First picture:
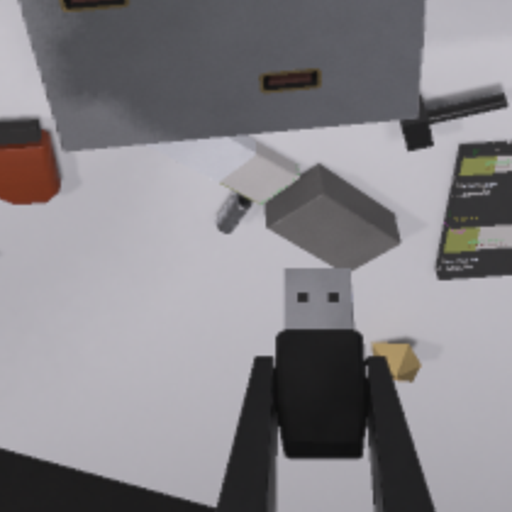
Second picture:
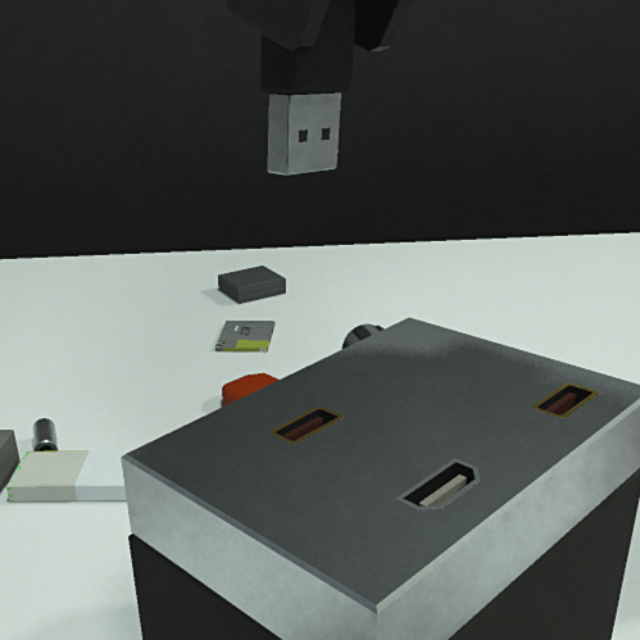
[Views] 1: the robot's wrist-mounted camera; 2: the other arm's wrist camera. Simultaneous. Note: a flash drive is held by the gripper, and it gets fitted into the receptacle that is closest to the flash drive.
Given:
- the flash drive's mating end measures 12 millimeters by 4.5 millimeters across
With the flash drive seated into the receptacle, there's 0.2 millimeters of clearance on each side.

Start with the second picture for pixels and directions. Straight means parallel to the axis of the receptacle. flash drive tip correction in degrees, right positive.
4
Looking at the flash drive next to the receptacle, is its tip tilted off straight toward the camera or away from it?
Its tip is tilted off toward the camera.
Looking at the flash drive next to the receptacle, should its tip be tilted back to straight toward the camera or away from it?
Its tip should be tilted back away from the camera.
